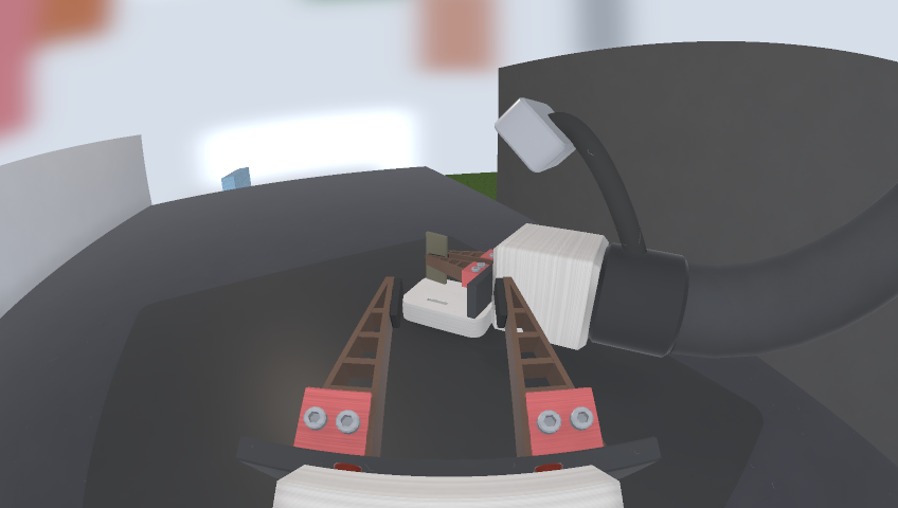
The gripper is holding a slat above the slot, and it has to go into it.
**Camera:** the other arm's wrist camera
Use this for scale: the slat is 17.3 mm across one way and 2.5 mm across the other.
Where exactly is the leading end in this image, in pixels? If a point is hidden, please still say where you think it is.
(436, 281)
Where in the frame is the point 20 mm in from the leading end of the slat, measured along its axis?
(436, 257)
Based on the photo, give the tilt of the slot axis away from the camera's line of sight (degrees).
59.2
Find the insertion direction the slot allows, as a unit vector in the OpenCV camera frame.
[0.01, 0.92, 0.39]
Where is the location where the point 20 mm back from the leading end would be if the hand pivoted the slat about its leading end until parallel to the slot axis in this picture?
(435, 257)
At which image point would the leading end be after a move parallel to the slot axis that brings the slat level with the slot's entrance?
(437, 307)
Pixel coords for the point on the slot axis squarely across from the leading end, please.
(436, 275)
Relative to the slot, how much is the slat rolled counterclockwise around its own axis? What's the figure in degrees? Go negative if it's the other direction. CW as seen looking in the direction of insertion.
-6.5
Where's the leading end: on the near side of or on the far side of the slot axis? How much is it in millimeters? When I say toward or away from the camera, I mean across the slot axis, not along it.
10.5 mm to the near side
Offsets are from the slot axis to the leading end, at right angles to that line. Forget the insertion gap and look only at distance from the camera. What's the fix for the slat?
Move it away from the camera.
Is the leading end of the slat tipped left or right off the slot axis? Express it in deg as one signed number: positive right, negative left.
-1.3
